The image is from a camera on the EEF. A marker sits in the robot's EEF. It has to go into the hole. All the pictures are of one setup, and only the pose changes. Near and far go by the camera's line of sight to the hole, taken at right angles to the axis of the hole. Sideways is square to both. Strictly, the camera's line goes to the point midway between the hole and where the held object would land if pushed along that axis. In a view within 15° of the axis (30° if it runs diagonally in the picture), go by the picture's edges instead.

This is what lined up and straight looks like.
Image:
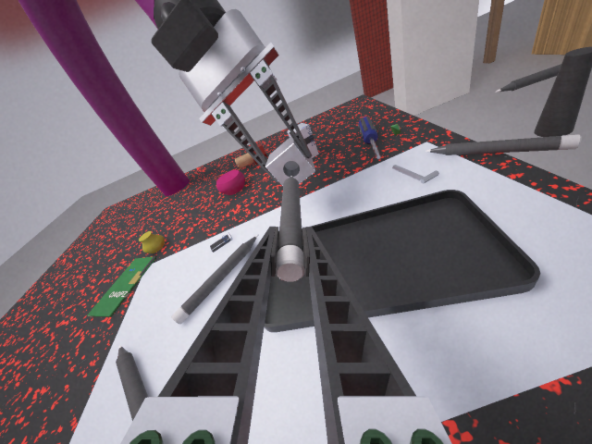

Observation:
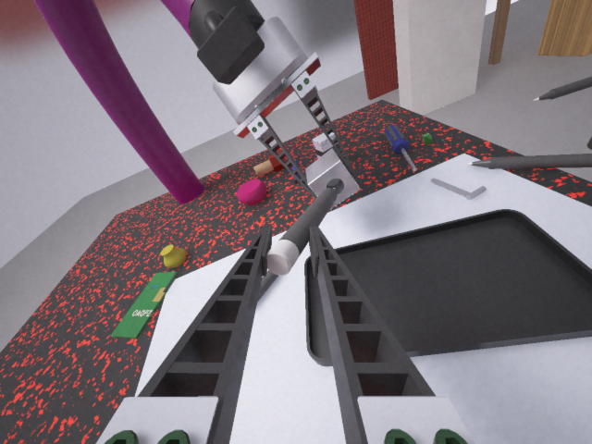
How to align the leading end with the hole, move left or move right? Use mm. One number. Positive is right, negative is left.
1.2
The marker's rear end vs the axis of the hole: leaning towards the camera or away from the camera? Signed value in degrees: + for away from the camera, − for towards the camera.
-15
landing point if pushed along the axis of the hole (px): [333, 185]
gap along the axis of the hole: 6.3 mm

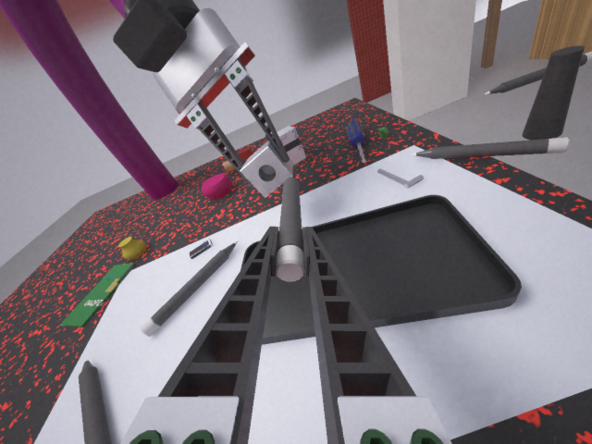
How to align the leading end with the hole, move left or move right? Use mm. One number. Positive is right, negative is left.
-22.4
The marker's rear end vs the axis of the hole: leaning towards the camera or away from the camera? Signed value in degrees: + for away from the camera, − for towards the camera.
1
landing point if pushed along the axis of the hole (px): [291, 173]
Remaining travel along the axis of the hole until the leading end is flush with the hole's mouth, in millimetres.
Hard to tell from this far: about 0 to 19 mm. A closer look would help.

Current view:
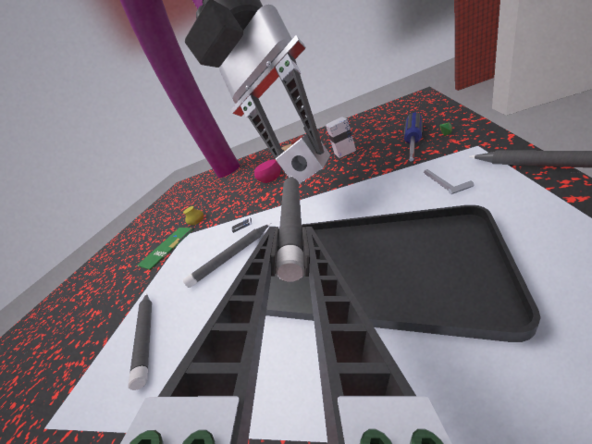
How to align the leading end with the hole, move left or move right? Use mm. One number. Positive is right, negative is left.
-0.4
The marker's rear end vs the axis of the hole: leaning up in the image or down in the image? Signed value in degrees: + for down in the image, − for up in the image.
-2
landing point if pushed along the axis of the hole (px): [299, 166]
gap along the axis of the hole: 27.7 mm

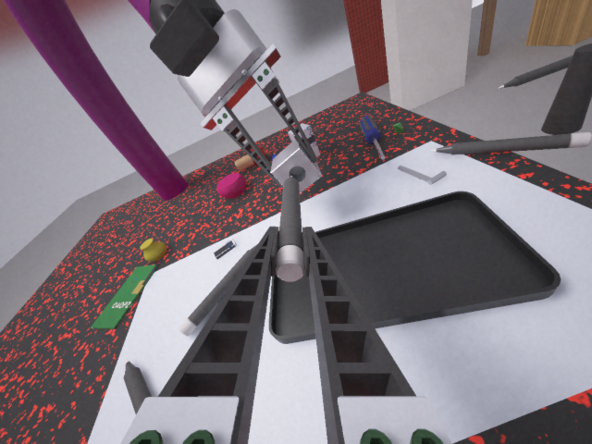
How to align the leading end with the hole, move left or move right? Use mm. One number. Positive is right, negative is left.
5.8
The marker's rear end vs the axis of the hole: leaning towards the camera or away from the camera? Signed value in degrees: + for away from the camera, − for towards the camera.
-1
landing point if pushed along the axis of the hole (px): [291, 171]
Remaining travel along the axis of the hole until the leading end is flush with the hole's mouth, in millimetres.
Hard to tell from this far: about 0 to 22 mm. A closer look would help.

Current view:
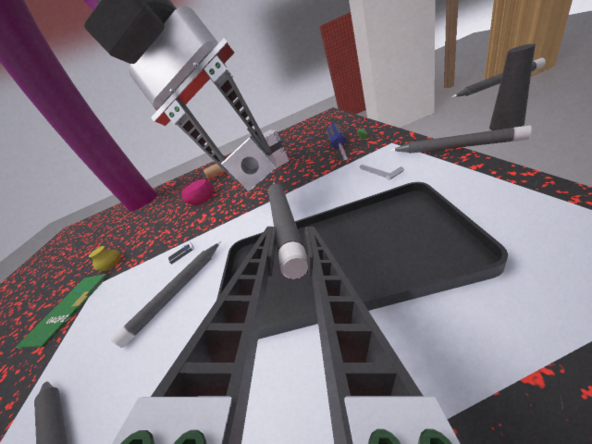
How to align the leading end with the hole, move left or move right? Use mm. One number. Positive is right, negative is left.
-21.7
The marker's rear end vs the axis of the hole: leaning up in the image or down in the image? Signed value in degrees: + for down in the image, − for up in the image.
1
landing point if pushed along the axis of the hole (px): [274, 180]
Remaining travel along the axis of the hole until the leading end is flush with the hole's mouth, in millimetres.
Hard to tell when looking along the axis: about 0 to 20 mm. A side view would help.

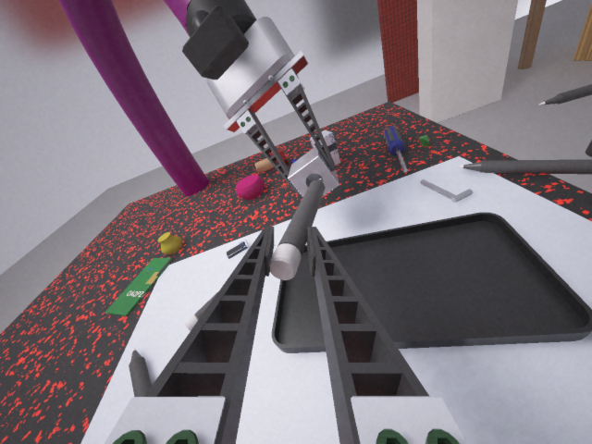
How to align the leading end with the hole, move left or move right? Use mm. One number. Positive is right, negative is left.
-5.8
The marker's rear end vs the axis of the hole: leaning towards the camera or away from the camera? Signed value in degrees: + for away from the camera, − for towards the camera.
-2
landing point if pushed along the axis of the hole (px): [320, 175]
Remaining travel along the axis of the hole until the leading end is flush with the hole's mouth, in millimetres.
Hard to tell from this far: about 0 to 19 mm. A closer look would help.

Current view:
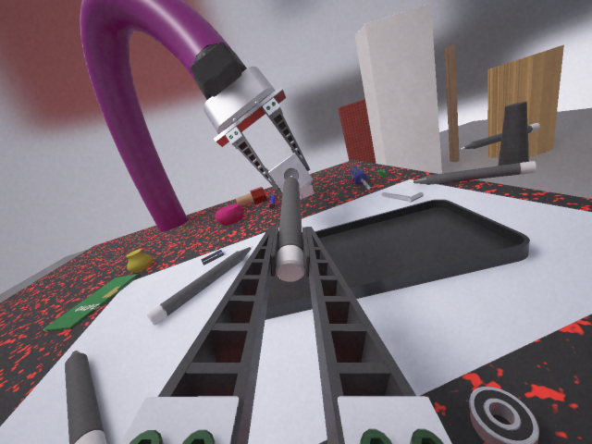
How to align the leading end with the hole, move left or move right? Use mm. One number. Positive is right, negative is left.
0.3
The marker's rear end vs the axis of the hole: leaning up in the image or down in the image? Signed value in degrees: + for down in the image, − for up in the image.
19
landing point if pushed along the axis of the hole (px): [291, 176]
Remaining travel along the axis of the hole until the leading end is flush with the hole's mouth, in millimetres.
Hard to tell when looking along the axis: about 28 to 54 mm. A side view would help.
